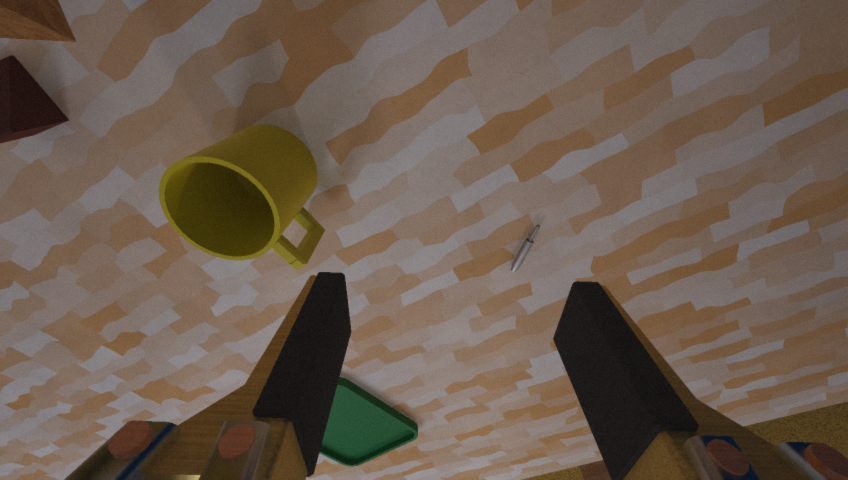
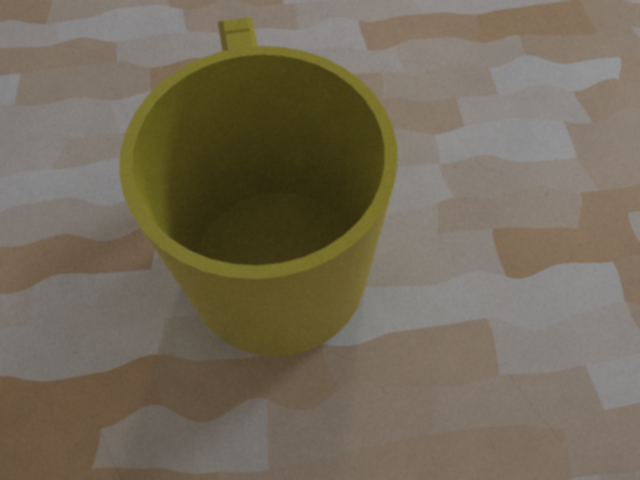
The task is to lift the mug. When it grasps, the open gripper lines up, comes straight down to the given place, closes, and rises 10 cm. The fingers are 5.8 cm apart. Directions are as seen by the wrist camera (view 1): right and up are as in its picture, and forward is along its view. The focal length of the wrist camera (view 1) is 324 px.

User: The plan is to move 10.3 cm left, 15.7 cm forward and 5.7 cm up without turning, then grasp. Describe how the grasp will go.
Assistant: It's held firmly, and lifts cleanly.

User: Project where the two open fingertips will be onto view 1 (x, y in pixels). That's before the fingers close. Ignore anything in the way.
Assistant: (260, 187) and (337, 190)

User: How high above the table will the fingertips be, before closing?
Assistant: 4.5 cm

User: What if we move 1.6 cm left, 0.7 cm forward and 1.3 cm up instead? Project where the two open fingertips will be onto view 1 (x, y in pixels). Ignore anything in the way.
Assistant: (299, 254) and (496, 261)

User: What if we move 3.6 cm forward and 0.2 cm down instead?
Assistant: (369, 290) and (521, 296)
